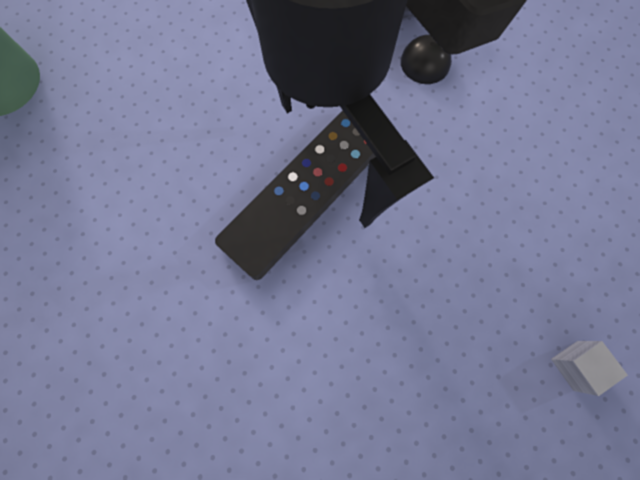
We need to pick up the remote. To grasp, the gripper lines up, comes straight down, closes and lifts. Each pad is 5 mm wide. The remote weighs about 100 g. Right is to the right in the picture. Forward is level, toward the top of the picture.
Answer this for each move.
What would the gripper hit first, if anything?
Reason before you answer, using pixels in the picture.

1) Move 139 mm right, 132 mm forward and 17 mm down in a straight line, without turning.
Path of the gripper's tip: (324, 163) to (476, 38)
Height above the table: 26 mm to 8 mm
After 142 mm, a finger hits the solid steel rod at (406, 8).
Answer: The solid steel rod
